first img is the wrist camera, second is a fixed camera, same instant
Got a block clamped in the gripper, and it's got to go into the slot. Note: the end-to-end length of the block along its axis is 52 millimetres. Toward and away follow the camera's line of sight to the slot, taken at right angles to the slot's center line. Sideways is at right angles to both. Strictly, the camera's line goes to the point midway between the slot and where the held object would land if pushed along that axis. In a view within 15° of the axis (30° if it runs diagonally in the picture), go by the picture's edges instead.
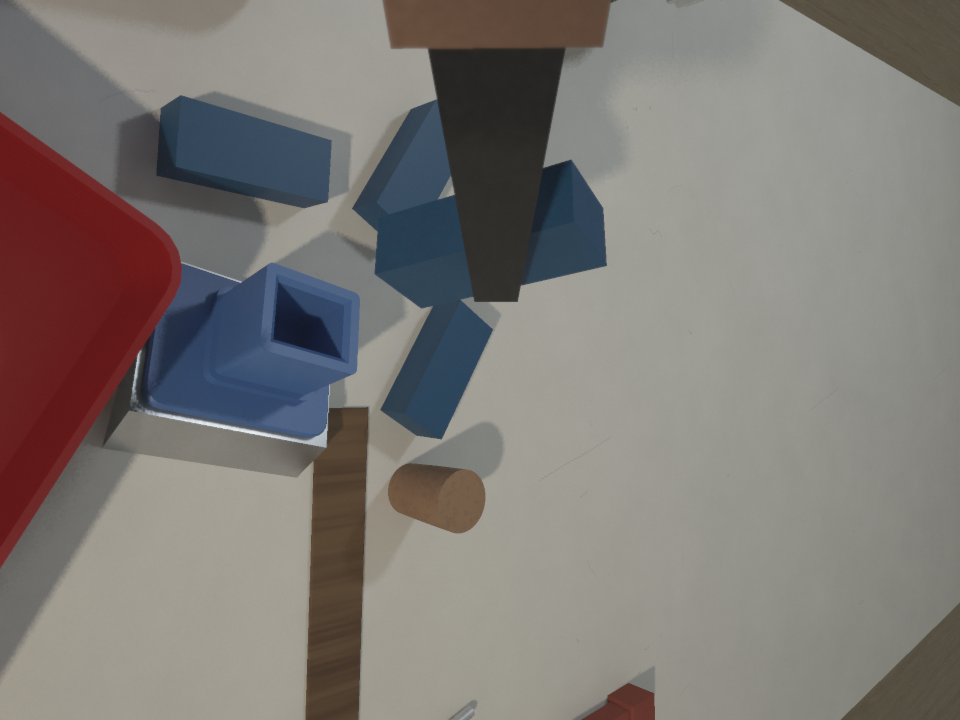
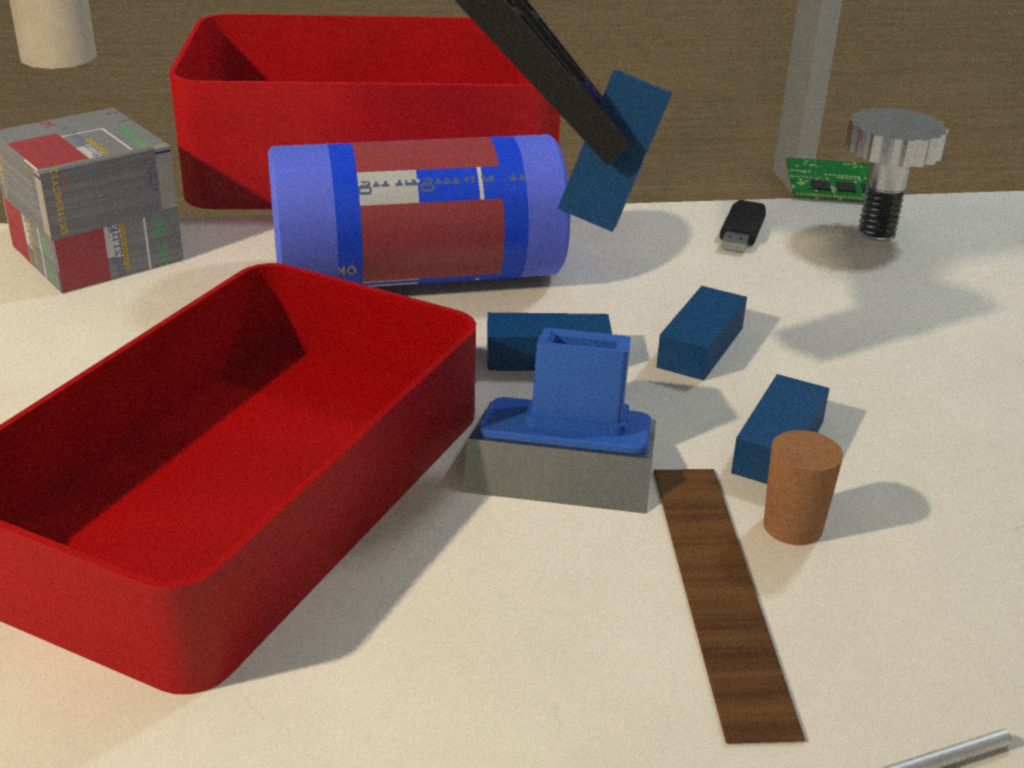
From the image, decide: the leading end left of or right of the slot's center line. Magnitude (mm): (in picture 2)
3.2 mm left
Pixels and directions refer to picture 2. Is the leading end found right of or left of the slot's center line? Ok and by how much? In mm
3.2 mm left
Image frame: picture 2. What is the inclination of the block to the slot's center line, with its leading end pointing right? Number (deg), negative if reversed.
-17.3
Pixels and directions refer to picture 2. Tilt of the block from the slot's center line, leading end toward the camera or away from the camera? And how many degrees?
2.2° away
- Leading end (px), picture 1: [400, 264]
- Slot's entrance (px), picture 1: [313, 319]
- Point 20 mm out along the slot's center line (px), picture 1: [352, 298]
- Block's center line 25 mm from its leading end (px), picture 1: [486, 241]
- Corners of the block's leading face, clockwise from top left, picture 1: [378, 217], [423, 256], [420, 308], [374, 274]
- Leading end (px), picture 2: [587, 217]
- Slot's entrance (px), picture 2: [585, 339]
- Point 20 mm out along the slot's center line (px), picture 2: [589, 286]
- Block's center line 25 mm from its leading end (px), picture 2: [613, 152]
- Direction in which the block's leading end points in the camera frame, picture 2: [-0.37, 0.88, 0.30]
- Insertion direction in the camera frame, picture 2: [-0.08, 0.96, 0.26]
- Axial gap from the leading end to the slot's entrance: 45.2 mm
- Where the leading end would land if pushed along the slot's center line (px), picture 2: [576, 338]
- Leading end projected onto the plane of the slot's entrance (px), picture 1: [304, 317]
